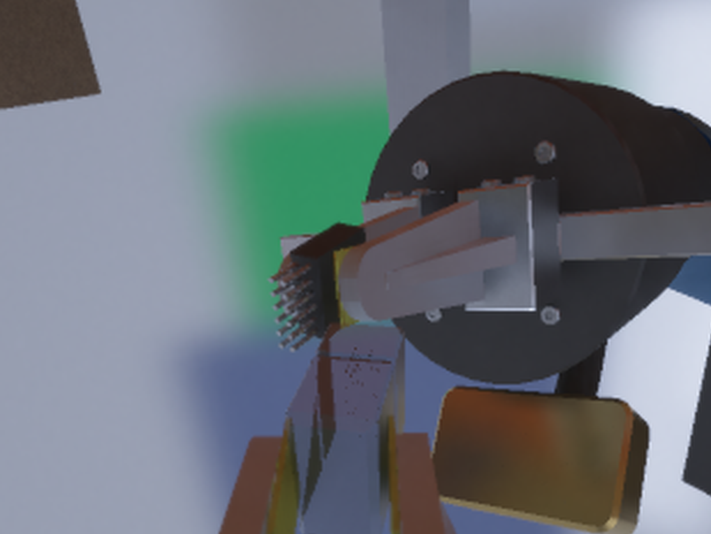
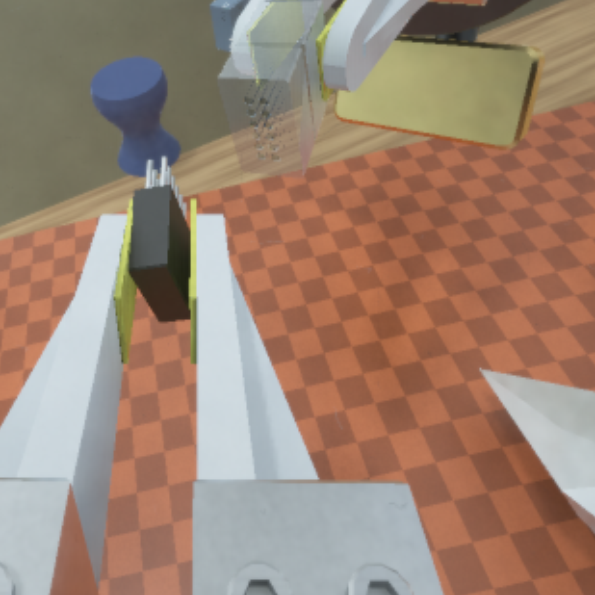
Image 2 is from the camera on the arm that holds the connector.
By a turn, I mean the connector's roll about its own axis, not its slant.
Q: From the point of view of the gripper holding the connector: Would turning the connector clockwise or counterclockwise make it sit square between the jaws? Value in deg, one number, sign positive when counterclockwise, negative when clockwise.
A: -14
